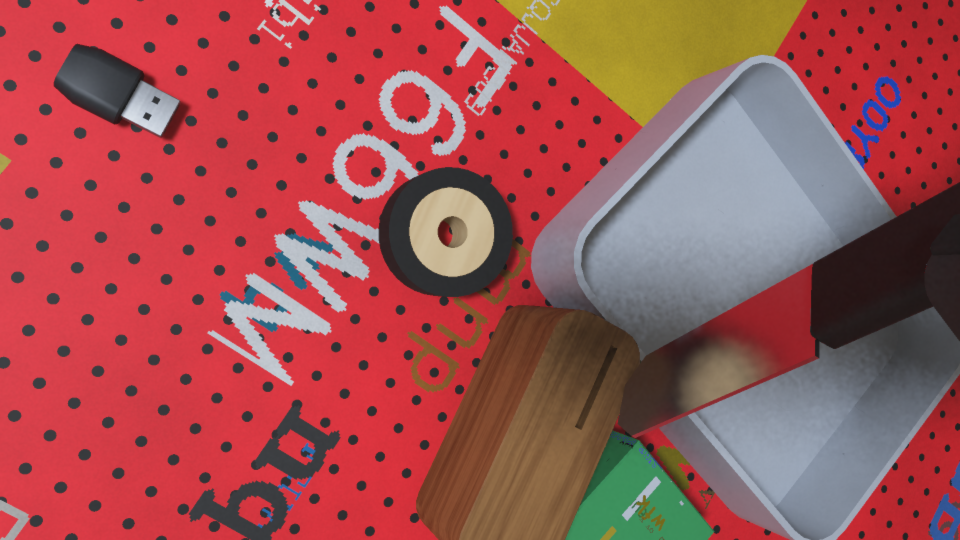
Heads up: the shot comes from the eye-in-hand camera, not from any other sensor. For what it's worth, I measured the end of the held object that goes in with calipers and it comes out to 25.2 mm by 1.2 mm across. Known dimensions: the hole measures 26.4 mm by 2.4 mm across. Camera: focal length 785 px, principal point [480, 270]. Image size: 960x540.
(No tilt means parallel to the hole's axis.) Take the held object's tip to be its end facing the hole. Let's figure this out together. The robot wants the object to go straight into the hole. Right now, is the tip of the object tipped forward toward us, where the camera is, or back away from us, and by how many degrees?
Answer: Forward toward us, 3.3 degrees.
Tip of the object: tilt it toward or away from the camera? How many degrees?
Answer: Away, 3.3°
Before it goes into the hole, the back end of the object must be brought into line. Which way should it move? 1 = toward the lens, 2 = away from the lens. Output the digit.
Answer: 1
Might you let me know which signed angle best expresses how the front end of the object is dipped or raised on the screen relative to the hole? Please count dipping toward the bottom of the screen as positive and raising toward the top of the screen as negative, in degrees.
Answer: +27.7°
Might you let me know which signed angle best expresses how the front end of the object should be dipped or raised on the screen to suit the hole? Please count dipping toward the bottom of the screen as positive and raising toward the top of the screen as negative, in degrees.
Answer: -27.7°
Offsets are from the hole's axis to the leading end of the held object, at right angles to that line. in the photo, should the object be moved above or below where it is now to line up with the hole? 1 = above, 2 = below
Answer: 1
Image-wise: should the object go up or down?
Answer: Up
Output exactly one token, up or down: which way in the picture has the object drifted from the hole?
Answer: down
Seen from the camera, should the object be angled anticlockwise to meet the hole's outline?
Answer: Yes
